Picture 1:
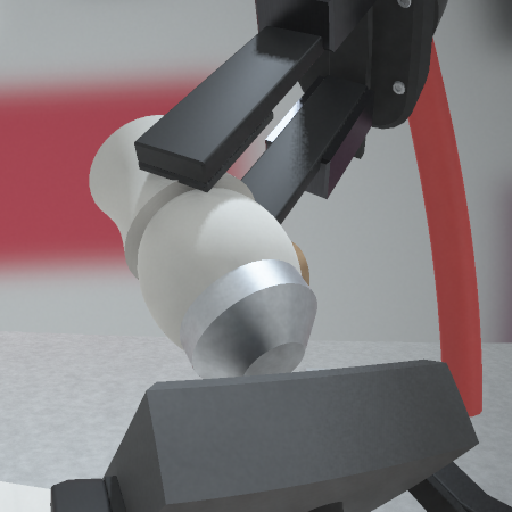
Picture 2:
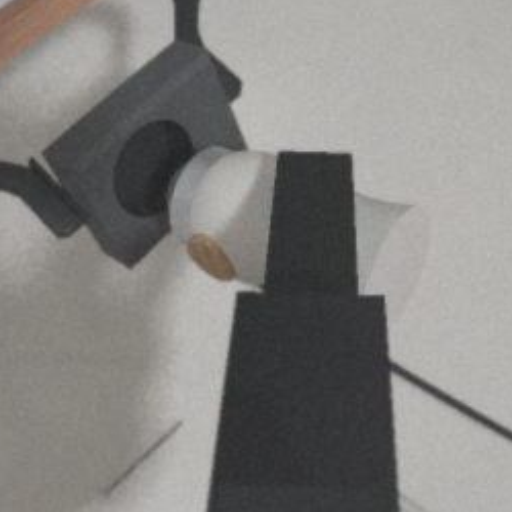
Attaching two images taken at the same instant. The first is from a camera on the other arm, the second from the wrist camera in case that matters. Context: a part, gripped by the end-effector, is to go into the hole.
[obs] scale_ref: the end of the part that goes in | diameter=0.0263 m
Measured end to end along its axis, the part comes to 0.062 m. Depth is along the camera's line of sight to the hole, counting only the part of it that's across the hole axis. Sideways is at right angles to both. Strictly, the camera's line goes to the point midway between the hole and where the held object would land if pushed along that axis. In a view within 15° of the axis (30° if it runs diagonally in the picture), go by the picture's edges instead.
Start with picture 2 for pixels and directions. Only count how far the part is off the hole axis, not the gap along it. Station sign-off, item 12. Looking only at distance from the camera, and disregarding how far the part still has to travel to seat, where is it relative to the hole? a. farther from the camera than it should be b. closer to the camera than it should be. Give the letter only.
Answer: a
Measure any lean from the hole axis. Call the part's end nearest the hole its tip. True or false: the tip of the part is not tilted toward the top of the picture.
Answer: True
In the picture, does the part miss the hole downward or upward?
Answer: It misses downward in the picture.
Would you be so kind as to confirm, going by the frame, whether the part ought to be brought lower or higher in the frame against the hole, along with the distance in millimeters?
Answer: Higher, 1 mm
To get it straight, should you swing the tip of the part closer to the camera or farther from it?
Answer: farther
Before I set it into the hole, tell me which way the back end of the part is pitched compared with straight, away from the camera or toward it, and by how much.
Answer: Away from the camera by 10°
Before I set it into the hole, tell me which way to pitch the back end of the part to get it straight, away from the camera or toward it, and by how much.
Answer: Toward the camera by 10°
